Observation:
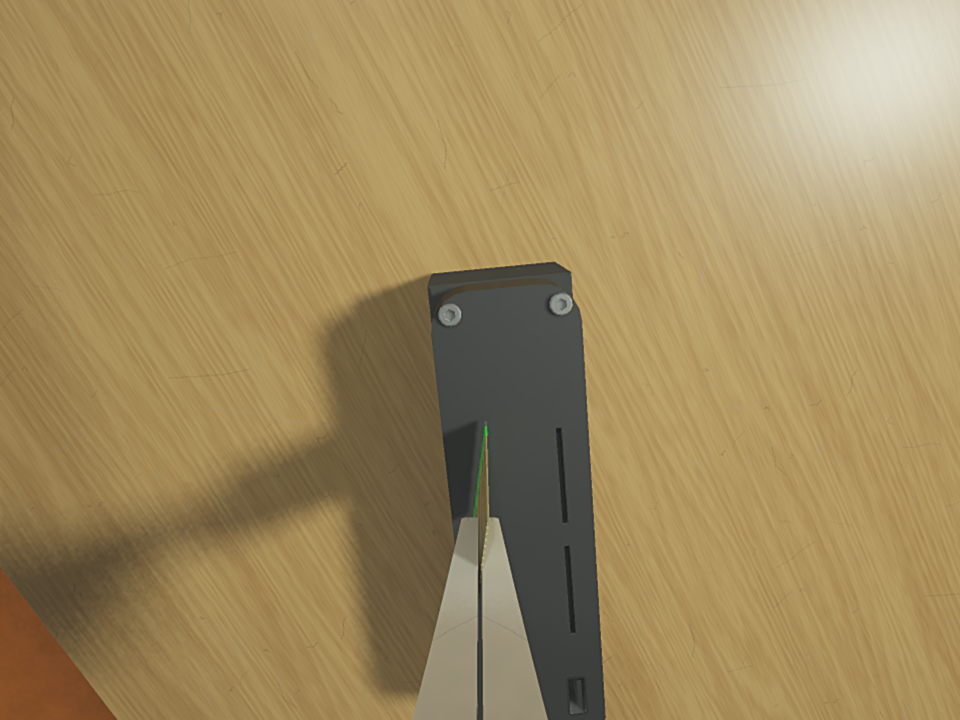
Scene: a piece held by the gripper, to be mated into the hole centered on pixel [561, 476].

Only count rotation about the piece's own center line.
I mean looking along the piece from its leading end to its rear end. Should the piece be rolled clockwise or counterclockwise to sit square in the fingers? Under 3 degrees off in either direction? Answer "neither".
clockwise
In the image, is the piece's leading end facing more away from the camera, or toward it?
away
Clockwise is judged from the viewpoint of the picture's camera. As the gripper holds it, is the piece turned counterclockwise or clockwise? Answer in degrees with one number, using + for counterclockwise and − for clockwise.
-7
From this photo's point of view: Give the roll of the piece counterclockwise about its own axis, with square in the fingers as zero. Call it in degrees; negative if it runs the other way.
-7
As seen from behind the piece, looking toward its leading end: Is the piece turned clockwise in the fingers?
yes
